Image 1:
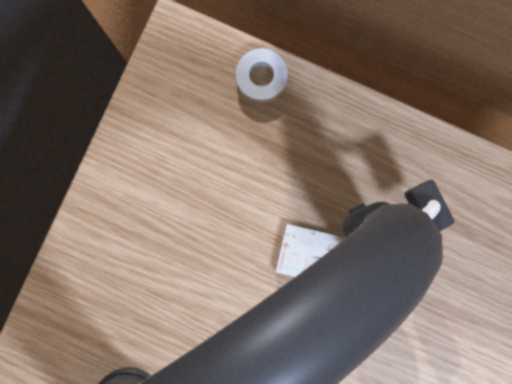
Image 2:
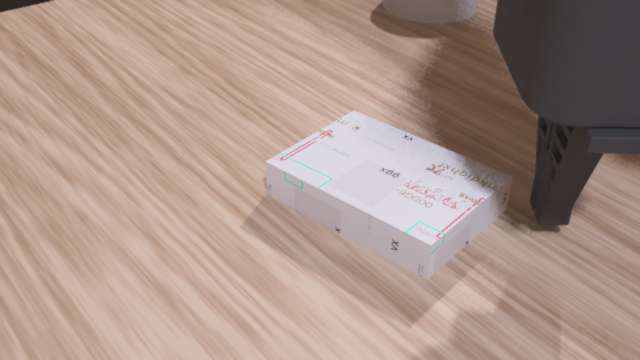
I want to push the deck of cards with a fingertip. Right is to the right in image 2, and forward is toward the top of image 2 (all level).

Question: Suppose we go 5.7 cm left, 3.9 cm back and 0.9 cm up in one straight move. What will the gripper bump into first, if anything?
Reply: The deck of cards
